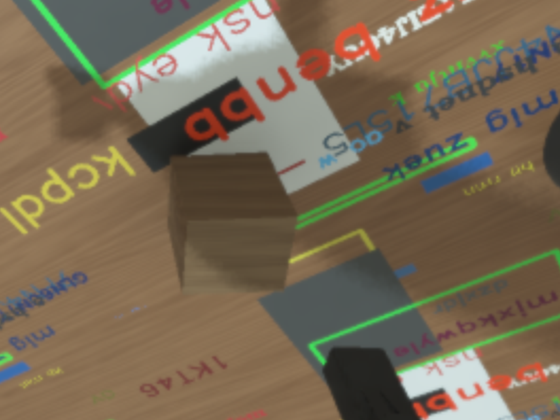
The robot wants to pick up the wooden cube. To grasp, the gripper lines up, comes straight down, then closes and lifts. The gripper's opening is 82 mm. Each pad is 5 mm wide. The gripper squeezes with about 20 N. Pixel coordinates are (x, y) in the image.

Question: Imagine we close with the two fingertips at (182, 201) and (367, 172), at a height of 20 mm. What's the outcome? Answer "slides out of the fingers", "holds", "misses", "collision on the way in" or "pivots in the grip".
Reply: collision on the way in
